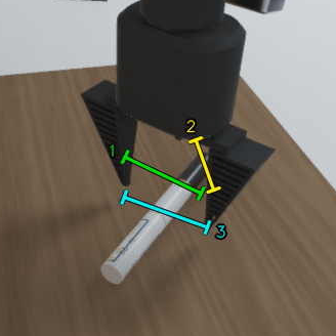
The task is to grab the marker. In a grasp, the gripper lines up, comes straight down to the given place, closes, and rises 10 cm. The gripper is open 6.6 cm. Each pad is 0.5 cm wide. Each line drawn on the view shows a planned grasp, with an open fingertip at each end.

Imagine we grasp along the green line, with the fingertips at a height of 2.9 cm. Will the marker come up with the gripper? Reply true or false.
false
